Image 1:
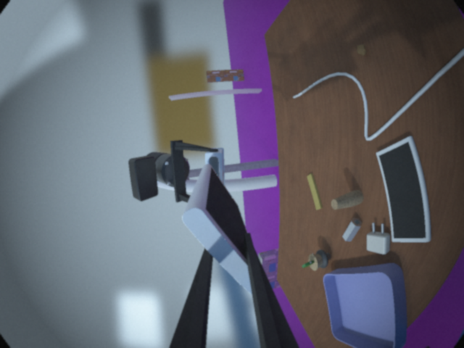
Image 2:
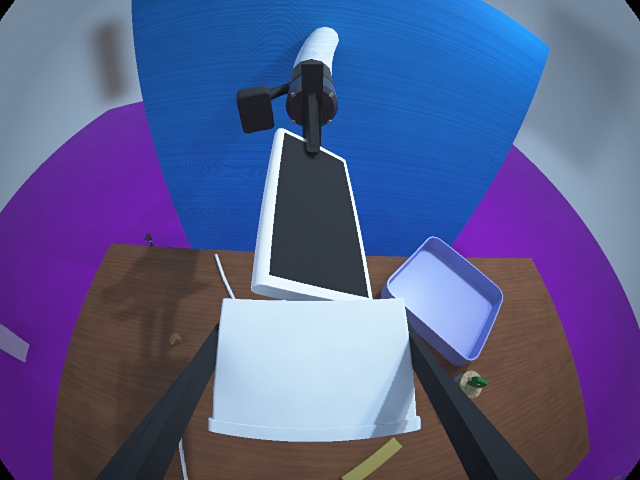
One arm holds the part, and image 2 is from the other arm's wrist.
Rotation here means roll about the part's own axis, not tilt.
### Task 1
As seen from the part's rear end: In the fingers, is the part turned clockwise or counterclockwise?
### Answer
Counterclockwise
